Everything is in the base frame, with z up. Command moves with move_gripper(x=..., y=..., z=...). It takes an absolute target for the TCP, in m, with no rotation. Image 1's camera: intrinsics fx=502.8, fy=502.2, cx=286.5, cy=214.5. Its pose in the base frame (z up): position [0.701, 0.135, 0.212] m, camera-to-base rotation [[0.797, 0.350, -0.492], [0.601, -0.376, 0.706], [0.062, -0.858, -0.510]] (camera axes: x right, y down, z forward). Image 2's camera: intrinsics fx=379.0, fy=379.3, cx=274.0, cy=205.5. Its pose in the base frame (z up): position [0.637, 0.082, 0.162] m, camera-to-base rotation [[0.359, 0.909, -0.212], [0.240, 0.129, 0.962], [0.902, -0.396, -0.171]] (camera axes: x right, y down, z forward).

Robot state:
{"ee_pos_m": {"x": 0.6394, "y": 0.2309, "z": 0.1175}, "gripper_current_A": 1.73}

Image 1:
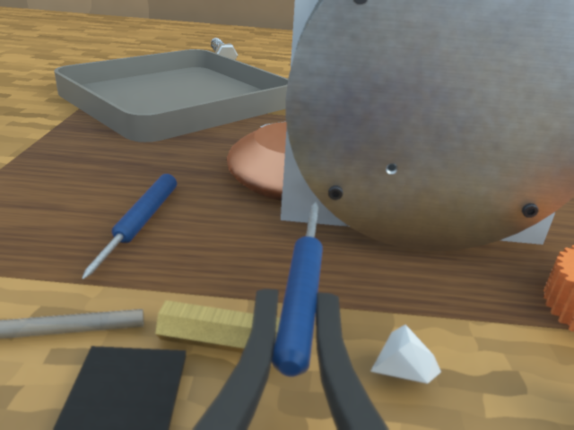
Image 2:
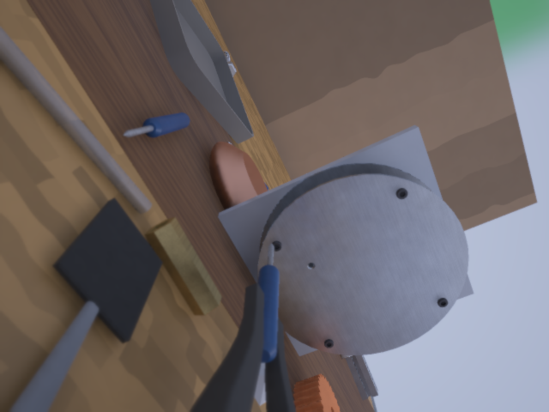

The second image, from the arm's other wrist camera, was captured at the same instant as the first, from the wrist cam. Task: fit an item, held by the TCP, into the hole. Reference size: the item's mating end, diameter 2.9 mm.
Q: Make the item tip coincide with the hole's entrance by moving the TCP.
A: move_gripper(x=0.6572, y=0.2566, z=0.1292)

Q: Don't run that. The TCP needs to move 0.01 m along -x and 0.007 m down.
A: move_gripper(x=0.6294, y=0.2309, z=0.1105)
